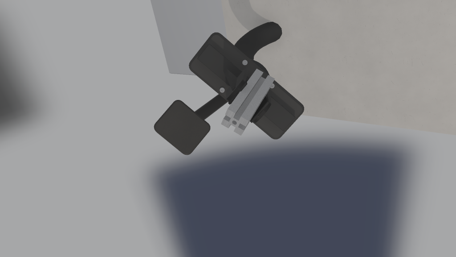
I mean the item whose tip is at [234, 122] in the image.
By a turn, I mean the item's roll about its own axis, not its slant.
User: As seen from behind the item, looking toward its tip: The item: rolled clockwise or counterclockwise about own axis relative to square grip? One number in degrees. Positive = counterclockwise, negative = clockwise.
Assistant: -14
